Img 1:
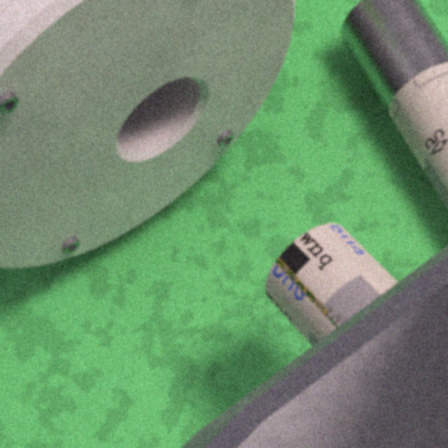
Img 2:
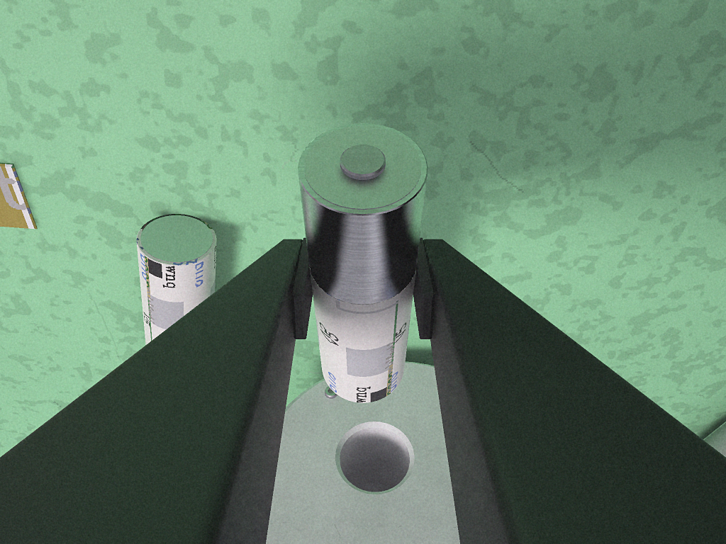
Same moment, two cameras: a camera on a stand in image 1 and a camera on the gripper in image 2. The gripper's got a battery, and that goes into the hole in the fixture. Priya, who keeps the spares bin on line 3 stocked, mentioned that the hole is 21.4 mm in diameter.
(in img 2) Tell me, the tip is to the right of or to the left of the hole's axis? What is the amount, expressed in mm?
left, 3.6 mm
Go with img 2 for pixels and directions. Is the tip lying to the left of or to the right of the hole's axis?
left
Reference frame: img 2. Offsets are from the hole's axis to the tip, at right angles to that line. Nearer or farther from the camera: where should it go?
nearer
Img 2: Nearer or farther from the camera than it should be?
farther
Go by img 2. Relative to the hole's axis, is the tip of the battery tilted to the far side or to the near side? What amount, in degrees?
far side, 9 degrees
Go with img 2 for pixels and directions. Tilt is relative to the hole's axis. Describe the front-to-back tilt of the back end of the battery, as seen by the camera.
Leaning toward the camera
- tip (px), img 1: [305, 262]
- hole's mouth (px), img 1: [163, 120]
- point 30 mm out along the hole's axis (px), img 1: [249, 220]
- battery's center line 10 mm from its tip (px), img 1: [335, 294]
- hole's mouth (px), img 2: [374, 456]
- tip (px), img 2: [363, 365]
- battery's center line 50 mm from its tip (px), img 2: [362, 242]
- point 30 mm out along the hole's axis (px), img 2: [376, 401]
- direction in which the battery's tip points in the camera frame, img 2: [0.00, 0.59, 0.81]
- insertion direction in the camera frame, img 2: [0.00, 0.71, 0.70]
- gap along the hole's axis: 44.0 mm
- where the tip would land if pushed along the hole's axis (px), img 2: [363, 451]
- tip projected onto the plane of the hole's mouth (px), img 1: [177, 114]
